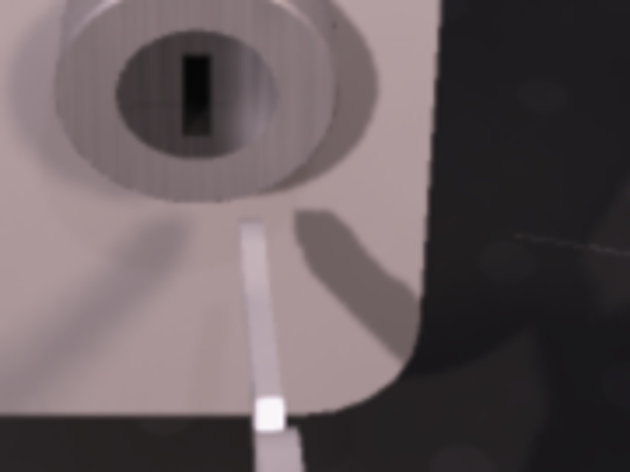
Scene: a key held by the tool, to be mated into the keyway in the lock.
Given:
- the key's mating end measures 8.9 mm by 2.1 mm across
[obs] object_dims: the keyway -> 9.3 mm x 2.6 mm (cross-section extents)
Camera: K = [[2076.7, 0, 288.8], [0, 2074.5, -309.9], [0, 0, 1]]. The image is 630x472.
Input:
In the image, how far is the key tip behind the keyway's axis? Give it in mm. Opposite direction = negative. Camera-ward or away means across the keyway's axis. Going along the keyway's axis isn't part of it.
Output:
14

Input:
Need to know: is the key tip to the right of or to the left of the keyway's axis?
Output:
right

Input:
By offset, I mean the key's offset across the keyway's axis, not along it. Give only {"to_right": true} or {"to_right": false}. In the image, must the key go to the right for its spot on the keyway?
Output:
{"to_right": false}

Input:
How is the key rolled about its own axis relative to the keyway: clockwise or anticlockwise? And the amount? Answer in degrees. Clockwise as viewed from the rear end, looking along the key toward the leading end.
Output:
anticlockwise, 1°

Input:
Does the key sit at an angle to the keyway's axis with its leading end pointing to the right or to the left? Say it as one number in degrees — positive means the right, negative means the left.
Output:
-4

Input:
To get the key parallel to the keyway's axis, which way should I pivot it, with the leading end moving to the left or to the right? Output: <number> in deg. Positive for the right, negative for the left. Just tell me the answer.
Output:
4

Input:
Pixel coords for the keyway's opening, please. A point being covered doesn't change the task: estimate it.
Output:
[196, 95]

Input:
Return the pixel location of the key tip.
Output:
[249, 229]

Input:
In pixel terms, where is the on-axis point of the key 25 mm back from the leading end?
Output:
[269, 432]

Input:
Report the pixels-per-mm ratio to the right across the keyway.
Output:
10.9

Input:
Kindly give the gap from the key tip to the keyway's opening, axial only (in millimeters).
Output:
2 mm

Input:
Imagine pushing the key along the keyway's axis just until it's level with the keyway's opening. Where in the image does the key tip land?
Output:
[249, 215]

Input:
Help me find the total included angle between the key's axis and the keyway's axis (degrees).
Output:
4°
